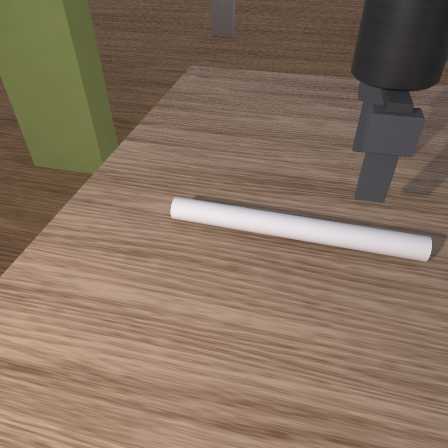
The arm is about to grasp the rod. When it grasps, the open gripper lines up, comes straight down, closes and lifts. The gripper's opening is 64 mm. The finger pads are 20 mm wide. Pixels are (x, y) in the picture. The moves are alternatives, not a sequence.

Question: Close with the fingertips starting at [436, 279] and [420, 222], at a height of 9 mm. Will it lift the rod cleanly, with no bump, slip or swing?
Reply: Yes.

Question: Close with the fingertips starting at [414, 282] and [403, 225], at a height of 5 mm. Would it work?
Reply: Yes

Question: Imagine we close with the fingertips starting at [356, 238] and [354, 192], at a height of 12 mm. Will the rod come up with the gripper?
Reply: No.

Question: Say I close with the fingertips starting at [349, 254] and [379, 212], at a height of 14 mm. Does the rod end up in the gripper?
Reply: No

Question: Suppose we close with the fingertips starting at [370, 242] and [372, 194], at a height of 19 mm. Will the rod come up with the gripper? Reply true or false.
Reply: false

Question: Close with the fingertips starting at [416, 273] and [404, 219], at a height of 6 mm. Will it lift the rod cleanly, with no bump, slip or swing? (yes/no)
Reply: yes

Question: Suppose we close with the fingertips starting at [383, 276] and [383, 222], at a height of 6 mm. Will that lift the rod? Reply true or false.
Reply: true

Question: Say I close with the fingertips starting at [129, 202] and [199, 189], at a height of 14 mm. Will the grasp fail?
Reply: Yes.
